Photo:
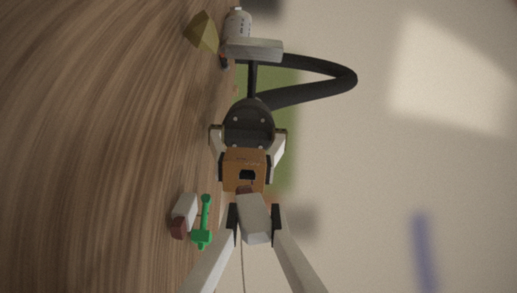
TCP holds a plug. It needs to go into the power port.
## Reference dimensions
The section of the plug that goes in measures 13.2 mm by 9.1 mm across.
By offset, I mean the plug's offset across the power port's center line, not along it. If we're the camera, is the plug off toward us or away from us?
away from us
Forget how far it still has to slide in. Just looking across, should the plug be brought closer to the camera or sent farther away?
closer
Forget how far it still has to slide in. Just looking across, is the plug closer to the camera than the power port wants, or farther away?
farther away
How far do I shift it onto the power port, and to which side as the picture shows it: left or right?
2 mm to the right
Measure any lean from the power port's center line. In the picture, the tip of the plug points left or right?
left
